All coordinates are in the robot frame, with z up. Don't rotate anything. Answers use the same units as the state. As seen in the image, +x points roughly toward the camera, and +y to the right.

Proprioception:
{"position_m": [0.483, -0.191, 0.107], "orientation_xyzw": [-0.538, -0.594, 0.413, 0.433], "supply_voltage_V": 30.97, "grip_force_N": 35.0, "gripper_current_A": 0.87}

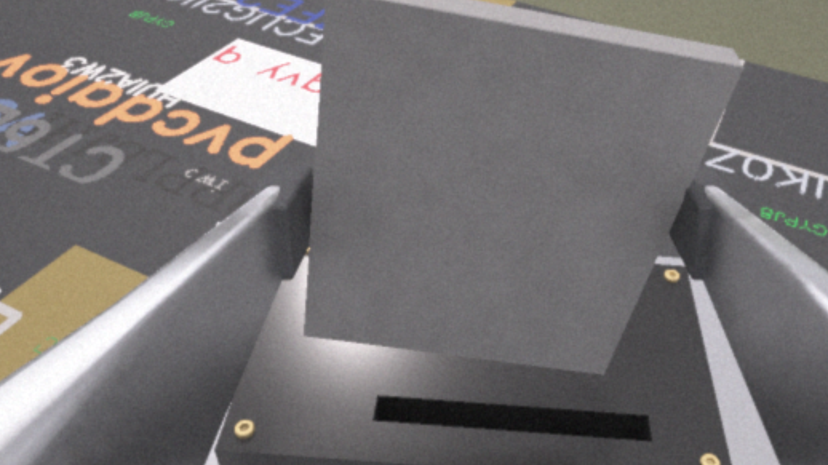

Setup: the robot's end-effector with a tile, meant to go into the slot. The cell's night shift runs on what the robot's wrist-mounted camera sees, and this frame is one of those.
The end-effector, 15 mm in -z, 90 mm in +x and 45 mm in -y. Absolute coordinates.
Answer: [0.573, -0.236, 0.092]
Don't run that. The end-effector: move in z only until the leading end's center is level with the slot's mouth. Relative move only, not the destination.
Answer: [0.000, 0.000, -0.026]
